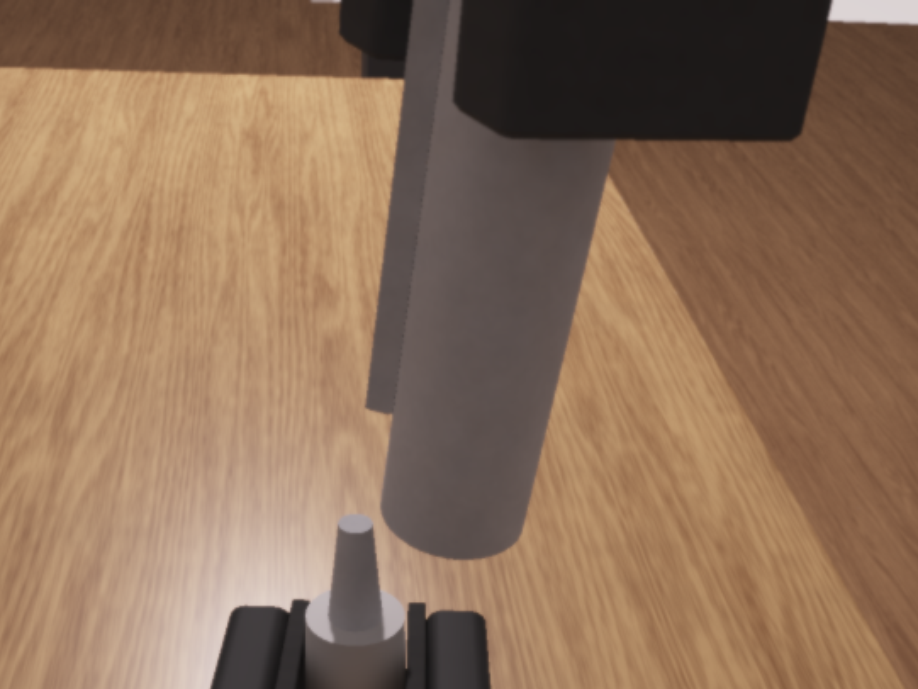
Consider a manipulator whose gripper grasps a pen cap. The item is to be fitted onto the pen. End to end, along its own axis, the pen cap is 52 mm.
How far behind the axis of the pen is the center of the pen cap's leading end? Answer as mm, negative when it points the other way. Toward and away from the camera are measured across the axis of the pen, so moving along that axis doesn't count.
0.4
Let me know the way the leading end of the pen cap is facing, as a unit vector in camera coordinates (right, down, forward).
[-0.16, 0.73, 0.66]
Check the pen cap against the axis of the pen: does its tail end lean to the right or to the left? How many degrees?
Right, 6°
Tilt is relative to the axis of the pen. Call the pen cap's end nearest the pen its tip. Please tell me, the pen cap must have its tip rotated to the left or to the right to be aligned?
To the right.
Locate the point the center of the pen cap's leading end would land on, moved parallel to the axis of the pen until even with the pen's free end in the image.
(451, 523)
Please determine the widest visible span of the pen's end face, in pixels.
35 px
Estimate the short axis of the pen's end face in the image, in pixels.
19 px
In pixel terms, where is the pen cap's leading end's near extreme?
(452, 561)
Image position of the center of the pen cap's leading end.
(452, 514)
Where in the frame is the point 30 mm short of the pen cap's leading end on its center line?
(507, 217)
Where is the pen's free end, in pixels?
(355, 523)
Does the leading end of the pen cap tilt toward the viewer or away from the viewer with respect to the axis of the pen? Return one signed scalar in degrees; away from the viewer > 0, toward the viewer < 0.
5
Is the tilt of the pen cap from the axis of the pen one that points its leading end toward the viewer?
No
